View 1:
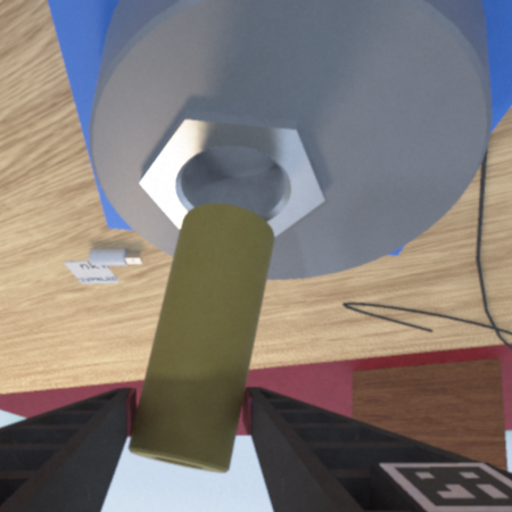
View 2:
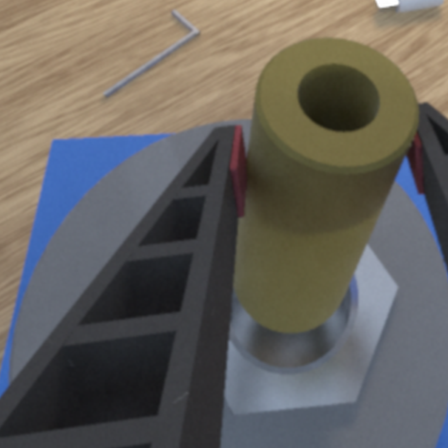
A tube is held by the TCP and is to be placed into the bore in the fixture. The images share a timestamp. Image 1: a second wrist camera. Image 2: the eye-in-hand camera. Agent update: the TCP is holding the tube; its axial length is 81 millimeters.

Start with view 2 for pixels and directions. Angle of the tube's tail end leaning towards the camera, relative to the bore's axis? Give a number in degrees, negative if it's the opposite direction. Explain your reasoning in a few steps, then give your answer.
If it were straight, the tube would be seen about 18° from end-on
It's seen about 23° from end-on
Its tail end leans 23 - 18 = 5° away from the camera, so its tip points towards the camera
So: -5

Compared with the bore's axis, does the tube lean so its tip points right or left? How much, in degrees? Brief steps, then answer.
Tip at [290, 270]
50 mm back along its center line: [316, 178]
If it were straight, that would be at [293, 193]
The difference has a component of 22.0 px right
At about 4.39 px/mm, that's 22.0 / 4.39 = 5.0 mm
Its tail end leans asin(5.0 / 50) = 6° that way, so its tip points left
So: 6° left

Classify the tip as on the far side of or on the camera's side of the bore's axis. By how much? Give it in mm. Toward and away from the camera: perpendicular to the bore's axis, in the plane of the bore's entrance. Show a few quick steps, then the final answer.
View 2: tip at [290, 270], bore at [290, 295]
View 1: tip at [227, 233], bore at [232, 192]
Let g be the gap along the axis, d the offset away from view 2's camera, and s the offset to the right in view 2
s ≈ -0.1 mm
In view 2 it looks 6.5 mm out along the axis: 0.28 g + 0.96 d = 6.5
In view 1 it looks 13.2 mm out along the axis: 0.77 g + 0.63 d - 0.07 s = 13.2
Solving: g = 15.2 mm, d = 2.3 mm
So: 2.3 mm to the far side
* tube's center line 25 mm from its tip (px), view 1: [213, 299]
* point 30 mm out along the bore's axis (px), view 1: [224, 267]
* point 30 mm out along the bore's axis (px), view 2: [291, 260]
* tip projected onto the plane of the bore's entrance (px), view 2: [290, 287]
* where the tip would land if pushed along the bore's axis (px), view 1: [231, 196]

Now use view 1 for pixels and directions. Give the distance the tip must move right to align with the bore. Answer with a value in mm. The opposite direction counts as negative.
+0.1
